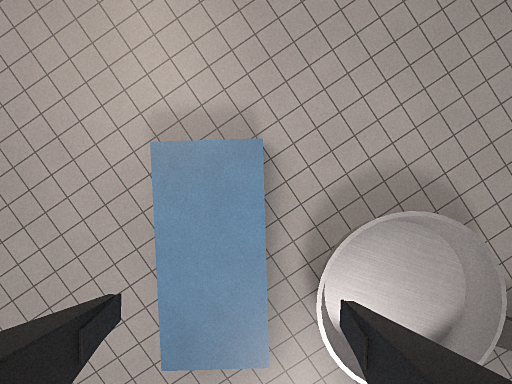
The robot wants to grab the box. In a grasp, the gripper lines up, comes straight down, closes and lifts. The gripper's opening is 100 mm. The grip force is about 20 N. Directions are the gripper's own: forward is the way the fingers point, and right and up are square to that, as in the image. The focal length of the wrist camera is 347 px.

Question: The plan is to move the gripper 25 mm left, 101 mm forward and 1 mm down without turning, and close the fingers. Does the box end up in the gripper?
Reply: No

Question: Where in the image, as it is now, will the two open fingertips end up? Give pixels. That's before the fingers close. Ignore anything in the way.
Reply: (140, 253) and (273, 257)

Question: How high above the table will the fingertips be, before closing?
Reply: 31 mm

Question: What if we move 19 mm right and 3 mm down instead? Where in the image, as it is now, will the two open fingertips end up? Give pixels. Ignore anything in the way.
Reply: (162, 315) and (380, 321)
